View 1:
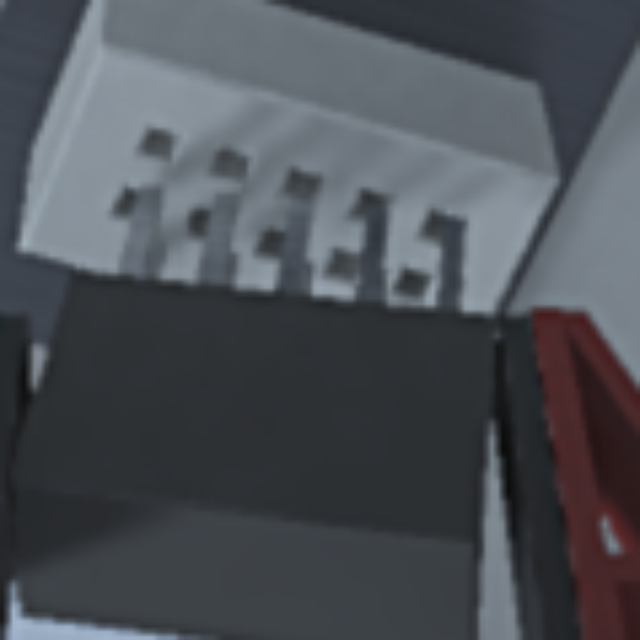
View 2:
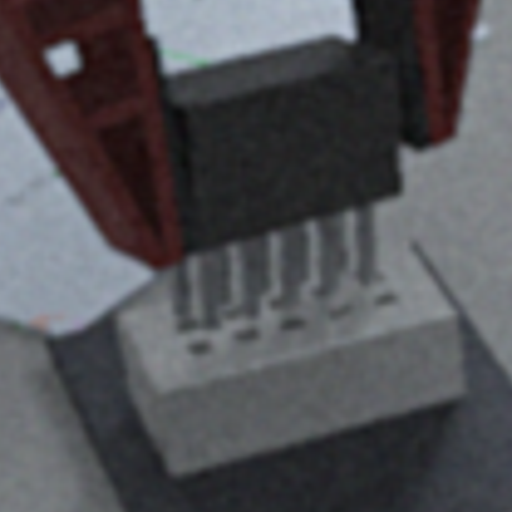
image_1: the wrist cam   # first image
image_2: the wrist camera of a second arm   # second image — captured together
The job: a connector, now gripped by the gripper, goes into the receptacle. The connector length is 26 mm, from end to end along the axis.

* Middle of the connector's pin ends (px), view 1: (302, 238)
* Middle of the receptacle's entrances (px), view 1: (288, 217)
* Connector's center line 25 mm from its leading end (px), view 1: (245, 563)
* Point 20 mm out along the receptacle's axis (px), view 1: (298, 442)
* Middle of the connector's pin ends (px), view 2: (276, 297)
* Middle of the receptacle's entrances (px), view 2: (285, 311)
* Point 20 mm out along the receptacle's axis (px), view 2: (260, 152)
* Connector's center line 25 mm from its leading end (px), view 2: (264, 79)
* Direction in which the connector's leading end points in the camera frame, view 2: [-0.04, 0.93, 0.37]
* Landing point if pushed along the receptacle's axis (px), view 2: (279, 314)
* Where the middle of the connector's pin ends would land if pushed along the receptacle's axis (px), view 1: (301, 217)
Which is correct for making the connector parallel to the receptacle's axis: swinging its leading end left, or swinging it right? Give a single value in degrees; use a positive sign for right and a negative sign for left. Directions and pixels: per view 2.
5
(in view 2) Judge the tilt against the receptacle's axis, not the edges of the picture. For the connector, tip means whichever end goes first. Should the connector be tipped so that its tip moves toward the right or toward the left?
Its tip should move toward the right.
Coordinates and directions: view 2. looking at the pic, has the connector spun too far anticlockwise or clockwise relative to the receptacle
anticlockwise
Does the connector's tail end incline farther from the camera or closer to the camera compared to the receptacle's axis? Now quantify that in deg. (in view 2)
Farther, 9 deg
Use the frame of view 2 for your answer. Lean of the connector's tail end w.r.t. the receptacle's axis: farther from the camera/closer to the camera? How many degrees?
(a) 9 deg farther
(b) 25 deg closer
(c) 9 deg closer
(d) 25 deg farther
a
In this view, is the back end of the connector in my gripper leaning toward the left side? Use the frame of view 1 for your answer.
Yes
